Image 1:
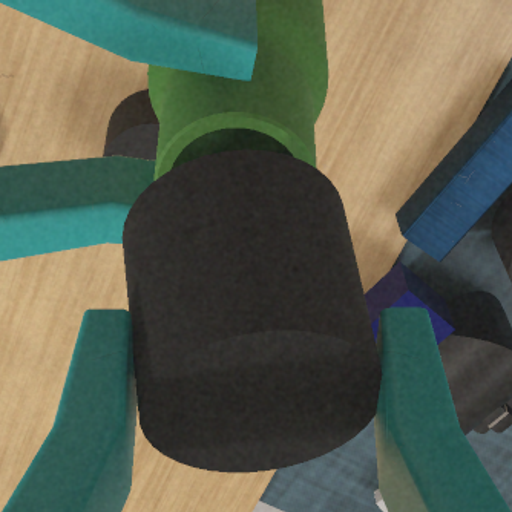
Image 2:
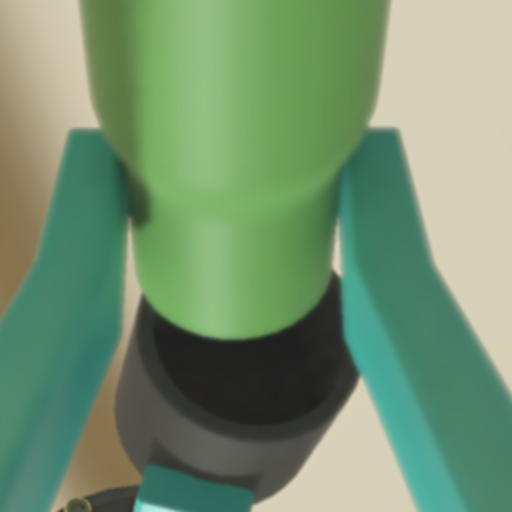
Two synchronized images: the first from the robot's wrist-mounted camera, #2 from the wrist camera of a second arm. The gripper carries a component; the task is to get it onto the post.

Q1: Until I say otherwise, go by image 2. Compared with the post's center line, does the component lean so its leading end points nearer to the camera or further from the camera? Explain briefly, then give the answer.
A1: Leading end at (252, 331)
20 mm back along its center line: (223, 394)
If it were straight, that would be at (250, 419)
The difference has a component of 22.1 px further from the camera
At about 6.68 px/mm, that's 22.1 / 6.68 = 3.3 mm
Its rear end leans asin(3.3 / 20) = 9° that way, so its leading end points nearer to the camera
Final answer: nearer
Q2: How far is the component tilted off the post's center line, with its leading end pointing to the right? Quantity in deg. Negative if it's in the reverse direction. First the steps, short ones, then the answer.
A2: Leading end at (252, 331)
20 mm back along its center line: (223, 394)
If it were straight, that would be at (250, 419)
The difference has a component of 27.1 px to the left
At about 7.79 px/mm, that's 27.1 / 7.79 = 3.5 mm
Its rear end leans asin(3.5 / 20) = 10° that way, so its leading end points to the right
Final answer: 10
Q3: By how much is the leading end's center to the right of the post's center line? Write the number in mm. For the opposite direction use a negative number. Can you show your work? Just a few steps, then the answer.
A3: Leading end at (252, 331), post at (233, 258)
Gap along the axis ≈ 13.1 mm
Pushed straight on, it lands at (254, 262)
Its miss has a component of 21.0 px to the right
Scale that way ≈ 9.26 px/mm
Offset = 21.0 / 9.26 = 2.3 mm
Final answer: 2.3
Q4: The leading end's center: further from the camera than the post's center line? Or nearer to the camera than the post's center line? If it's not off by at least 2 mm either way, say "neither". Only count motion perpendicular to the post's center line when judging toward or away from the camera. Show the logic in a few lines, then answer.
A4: Image 2: leading end at (252, 331), post at (233, 258)
Image 1: leading end at (233, 232), post at (235, 187)
Let g be the gap along the axis, d the offset away from image 2's camera, and s the offset to the right in image 2
s ≈ 2.3 mm
In image 2 it looks 8.4 mm out along the axis: 0.61 g - 0.79 d + 0.01 s = 8.4
In image 1 it looks -0.1 mm across the axis (right is positive): 0.99 d + 0.15 s = -0.1
Solving: g = 13.2 mm, d = -0.4 mm
Final answer: neither
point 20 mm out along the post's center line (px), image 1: (233, 282)
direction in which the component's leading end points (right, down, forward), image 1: [-0.11, -0.85, 0.52]
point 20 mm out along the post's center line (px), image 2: (232, 360)
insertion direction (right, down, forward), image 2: [-0.02, -0.59, -0.80]
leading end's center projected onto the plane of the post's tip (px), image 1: (234, 172)
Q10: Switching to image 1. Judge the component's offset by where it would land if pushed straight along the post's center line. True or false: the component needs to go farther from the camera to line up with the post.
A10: True
